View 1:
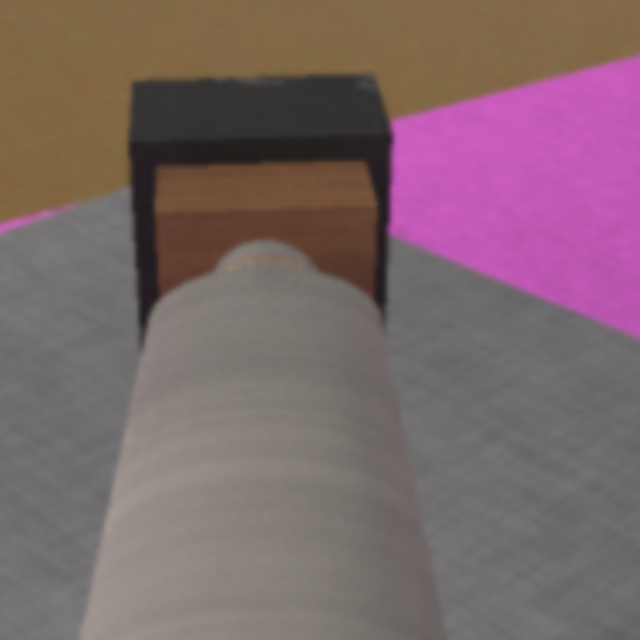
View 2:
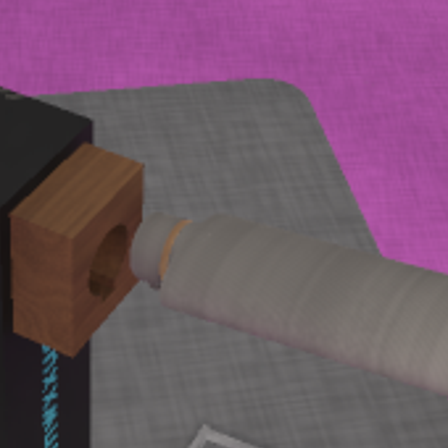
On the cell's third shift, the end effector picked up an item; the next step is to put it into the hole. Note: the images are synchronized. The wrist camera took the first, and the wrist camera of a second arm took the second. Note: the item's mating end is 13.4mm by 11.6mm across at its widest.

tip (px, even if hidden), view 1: [265, 295]
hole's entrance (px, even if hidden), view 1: [267, 324]
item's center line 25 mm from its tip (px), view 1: [264, 385]
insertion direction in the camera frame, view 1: [-0.02, -0.57, 0.82]
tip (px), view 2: [148, 245]
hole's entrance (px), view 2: [108, 260]
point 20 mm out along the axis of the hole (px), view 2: [214, 302]
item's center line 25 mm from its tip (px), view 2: [284, 285]
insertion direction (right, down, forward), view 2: [-0.89, -0.30, 0.36]
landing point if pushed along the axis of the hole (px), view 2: [107, 229]
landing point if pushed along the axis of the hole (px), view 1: [261, 262]

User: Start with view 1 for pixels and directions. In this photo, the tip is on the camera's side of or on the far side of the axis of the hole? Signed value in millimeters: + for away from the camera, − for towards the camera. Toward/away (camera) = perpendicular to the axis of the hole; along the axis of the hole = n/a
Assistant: -7.2

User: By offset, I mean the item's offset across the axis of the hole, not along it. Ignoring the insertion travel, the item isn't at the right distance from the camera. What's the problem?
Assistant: It's too close to the camera.

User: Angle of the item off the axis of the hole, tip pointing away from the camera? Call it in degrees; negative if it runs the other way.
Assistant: 8.9

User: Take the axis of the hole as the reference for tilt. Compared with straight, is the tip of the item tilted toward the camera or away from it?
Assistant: The tip is tilted 8.9° away from the camera.

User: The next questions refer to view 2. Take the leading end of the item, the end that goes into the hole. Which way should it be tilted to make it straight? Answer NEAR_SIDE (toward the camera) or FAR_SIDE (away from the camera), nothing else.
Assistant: NEAR_SIDE

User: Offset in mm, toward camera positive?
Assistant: 5.5 mm

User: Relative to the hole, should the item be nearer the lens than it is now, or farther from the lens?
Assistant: Farther
